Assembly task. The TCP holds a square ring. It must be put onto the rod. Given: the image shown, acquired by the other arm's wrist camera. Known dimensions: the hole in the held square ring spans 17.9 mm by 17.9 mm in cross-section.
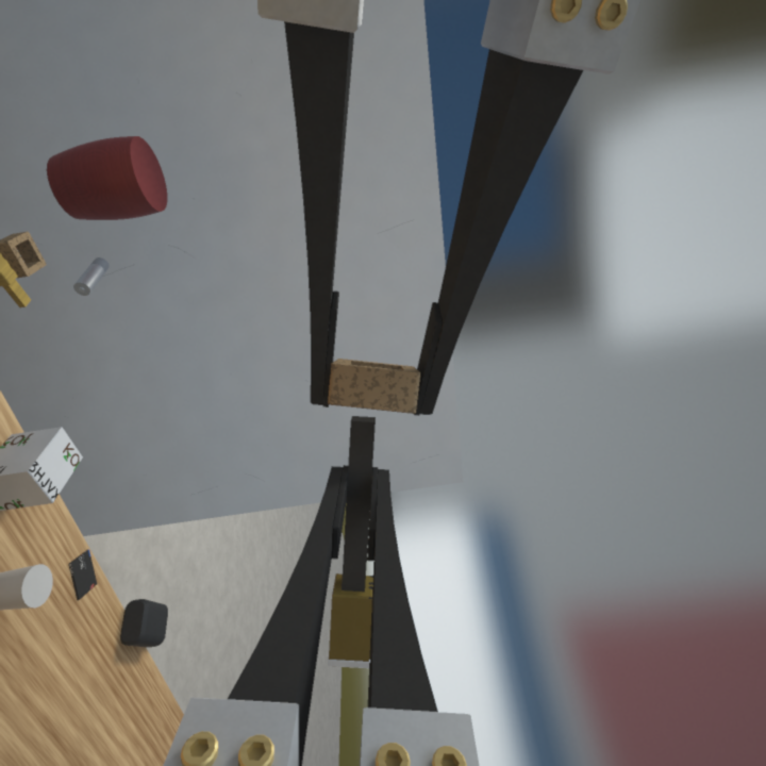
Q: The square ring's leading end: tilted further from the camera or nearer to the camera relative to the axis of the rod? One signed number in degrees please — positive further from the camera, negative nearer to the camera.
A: -1

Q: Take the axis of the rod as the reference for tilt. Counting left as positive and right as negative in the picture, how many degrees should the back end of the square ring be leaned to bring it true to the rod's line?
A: 3°

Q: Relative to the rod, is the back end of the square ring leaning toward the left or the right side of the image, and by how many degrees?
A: Toward the right side, 3 degrees

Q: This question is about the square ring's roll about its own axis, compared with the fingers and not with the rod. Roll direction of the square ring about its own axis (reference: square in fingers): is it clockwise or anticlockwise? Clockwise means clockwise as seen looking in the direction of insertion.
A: Clockwise

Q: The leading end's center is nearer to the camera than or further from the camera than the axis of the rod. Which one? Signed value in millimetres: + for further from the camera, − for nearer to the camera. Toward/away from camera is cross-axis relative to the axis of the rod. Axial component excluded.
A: -13.4

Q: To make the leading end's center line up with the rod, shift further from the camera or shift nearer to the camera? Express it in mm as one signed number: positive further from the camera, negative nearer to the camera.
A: 13.4
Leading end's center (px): (372, 402)
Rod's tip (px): (363, 419)
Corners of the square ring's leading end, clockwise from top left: (335, 393), (409, 400), (416, 414), (327, 404)
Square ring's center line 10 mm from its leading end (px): (375, 373)
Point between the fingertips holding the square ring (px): (371, 400)
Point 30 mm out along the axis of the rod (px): (368, 337)
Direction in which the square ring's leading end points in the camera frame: [-0.11, 0.99, 0.11]
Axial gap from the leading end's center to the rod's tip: 8.7 mm
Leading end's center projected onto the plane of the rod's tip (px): (370, 427)
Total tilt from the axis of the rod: 3°
